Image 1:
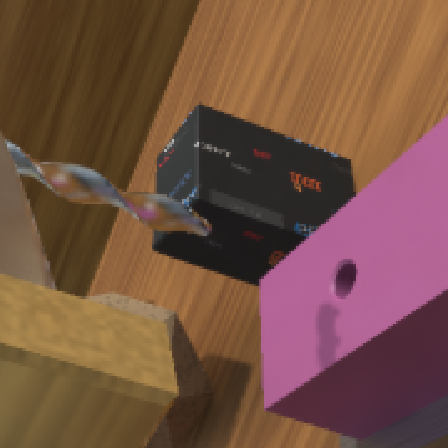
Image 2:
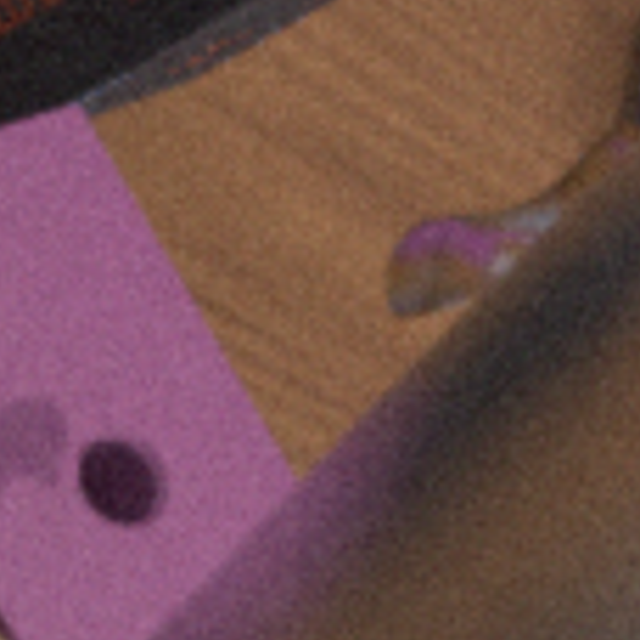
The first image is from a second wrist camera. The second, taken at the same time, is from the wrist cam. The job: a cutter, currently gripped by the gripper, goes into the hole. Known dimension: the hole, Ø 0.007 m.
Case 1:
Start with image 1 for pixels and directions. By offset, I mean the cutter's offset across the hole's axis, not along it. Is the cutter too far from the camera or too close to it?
Too far from the camera, by 5 mm.
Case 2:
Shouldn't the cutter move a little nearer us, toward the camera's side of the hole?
Yes
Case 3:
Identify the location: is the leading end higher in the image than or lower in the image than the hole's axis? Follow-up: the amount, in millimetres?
Higher, 1 mm
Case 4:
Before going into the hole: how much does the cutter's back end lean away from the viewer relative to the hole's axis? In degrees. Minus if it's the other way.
-3
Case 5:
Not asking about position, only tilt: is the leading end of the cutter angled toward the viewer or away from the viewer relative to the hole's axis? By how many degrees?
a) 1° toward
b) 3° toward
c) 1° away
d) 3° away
d
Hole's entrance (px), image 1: (342, 279)
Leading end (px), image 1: (203, 227)
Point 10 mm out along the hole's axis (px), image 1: (295, 263)
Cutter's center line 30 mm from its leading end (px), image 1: (55, 176)
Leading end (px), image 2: (401, 281)
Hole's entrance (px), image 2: (123, 478)
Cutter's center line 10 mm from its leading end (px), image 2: (506, 232)
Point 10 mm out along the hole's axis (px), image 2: (221, 428)
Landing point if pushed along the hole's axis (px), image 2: (133, 418)
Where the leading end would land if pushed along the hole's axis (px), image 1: (329, 271)
